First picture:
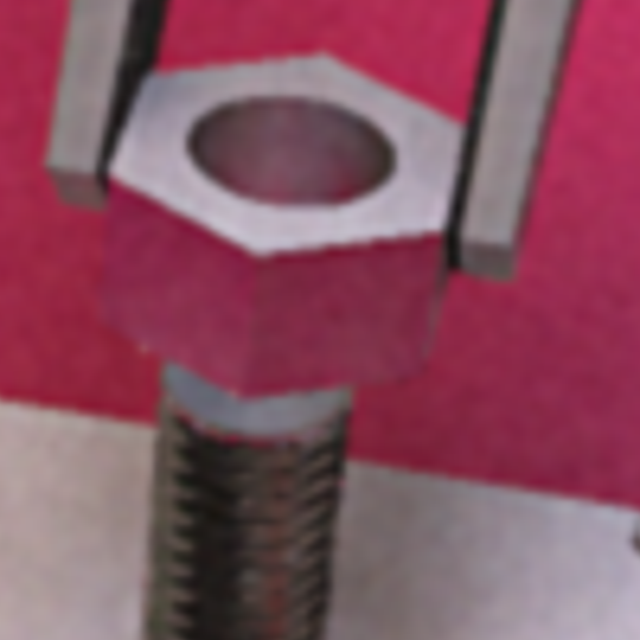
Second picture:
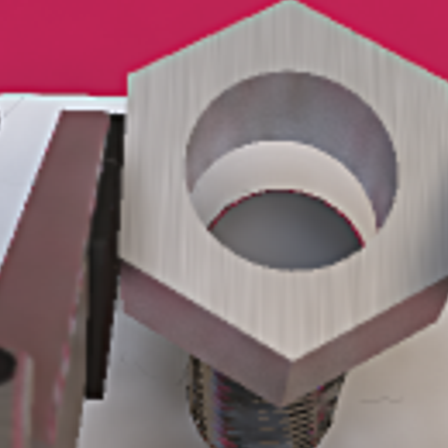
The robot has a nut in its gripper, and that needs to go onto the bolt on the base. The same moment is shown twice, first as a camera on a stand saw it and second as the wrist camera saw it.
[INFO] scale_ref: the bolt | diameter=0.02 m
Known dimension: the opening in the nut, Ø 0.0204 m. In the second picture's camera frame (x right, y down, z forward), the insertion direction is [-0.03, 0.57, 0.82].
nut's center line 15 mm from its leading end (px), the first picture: (289, 168)
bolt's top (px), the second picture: (284, 267)
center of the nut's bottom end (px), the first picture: (275, 299)
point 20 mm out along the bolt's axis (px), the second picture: (298, 189)
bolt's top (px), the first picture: (257, 375)
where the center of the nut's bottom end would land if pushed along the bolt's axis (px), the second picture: (273, 266)
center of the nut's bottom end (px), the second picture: (279, 230)
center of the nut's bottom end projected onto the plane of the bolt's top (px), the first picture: (268, 377)
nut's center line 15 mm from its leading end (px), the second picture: (289, 175)
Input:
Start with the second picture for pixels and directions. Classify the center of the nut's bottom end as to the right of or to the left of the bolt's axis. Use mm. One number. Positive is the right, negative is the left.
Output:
-1.1
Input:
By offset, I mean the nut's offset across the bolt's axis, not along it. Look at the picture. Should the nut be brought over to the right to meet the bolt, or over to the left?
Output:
right
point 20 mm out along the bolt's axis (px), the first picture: (272, 211)
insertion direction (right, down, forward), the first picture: [-0.06, 0.72, 0.69]
